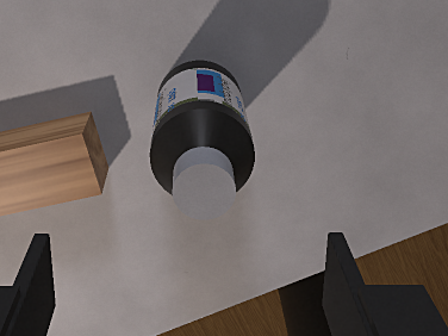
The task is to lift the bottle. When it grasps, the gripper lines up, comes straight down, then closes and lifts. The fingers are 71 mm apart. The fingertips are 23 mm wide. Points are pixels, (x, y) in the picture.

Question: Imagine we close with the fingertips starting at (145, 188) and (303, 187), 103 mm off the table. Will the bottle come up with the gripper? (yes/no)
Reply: yes
